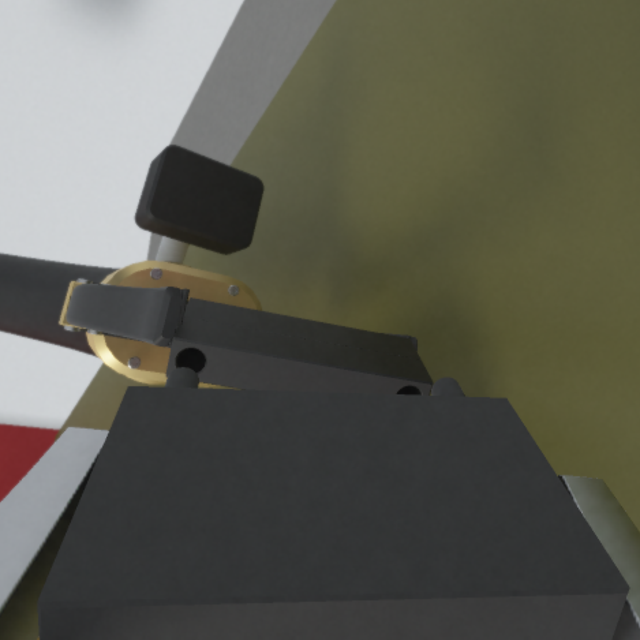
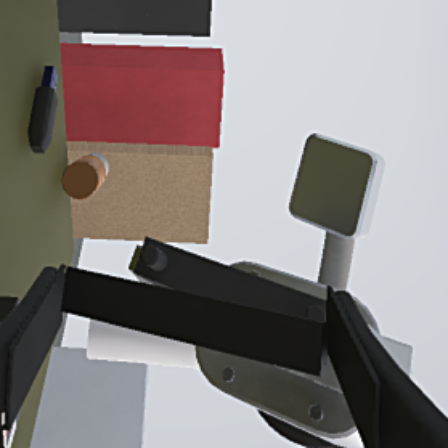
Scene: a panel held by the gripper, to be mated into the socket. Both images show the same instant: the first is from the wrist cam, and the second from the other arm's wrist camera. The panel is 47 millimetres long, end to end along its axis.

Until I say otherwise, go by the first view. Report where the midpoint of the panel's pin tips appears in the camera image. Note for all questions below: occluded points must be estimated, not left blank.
[318, 383]

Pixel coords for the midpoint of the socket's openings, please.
[303, 380]

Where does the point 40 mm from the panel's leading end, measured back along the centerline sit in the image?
[344, 578]

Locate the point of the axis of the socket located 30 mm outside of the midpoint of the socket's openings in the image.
[311, 470]

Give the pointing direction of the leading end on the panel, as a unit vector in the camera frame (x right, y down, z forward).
[-0.13, -0.31, 0.94]

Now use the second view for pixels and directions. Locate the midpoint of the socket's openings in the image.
[208, 318]

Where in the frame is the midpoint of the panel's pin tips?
[227, 283]

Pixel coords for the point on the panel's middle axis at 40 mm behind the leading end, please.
[248, 302]

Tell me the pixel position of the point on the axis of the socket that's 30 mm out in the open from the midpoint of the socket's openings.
[233, 320]

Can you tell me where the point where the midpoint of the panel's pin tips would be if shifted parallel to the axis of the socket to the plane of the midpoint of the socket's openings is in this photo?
[213, 278]

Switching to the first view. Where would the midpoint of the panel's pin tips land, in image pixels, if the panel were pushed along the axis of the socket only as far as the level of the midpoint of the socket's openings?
[313, 343]

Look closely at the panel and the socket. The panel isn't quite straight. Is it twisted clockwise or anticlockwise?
anticlockwise

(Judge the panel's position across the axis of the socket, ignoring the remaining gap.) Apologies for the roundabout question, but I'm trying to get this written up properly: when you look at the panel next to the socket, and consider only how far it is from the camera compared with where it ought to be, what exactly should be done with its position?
Move it farther from the camera

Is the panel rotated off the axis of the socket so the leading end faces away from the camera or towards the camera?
Towards

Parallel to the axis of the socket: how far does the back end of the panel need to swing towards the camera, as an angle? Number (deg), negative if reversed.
5

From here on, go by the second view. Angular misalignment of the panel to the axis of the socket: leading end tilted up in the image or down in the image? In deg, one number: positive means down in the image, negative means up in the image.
-4

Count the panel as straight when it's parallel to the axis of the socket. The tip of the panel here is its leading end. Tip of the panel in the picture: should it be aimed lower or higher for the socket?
lower
